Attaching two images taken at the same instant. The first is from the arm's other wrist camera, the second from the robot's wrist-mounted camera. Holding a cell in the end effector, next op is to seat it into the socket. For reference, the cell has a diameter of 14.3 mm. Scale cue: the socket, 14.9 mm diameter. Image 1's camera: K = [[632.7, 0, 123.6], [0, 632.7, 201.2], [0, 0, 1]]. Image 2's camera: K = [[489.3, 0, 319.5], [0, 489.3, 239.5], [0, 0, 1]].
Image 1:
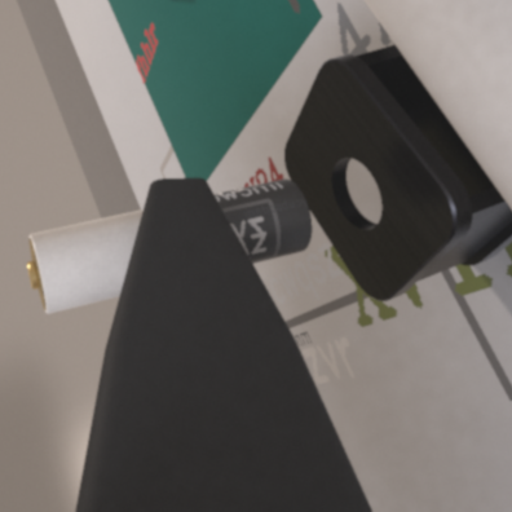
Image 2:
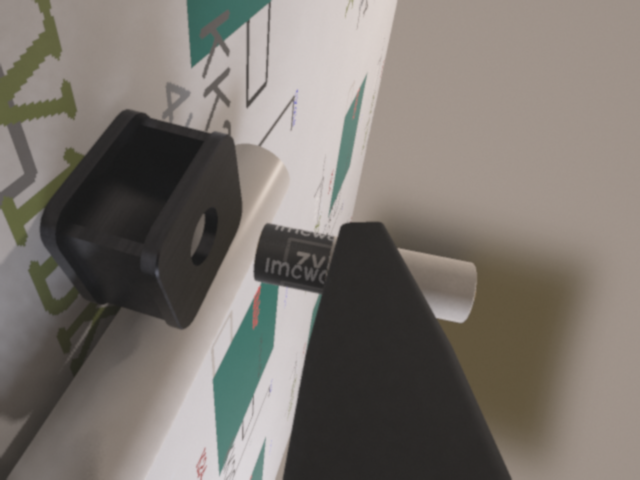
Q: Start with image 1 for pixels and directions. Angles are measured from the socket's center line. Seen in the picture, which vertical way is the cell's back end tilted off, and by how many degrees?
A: Up, 6°
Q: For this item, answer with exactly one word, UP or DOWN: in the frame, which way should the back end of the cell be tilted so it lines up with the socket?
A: DOWN
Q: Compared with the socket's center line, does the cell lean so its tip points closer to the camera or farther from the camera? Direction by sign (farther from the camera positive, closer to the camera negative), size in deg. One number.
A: -1
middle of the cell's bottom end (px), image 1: (293, 214)
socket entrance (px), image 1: (355, 194)
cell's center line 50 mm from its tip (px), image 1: (36, 274)
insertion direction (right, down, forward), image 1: [0.92, -0.30, 0.24]
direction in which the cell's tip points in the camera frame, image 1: [0.96, -0.20, 0.21]
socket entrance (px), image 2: (205, 236)
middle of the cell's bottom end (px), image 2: (260, 251)
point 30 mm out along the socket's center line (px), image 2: (323, 270)
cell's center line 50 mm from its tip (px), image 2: (467, 292)
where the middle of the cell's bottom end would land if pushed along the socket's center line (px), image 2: (205, 236)
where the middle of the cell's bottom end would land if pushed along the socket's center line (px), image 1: (355, 193)
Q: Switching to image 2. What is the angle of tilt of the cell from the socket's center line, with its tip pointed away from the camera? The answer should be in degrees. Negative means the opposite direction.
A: -4
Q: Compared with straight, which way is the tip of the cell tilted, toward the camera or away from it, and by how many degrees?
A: Toward the camera, 4°
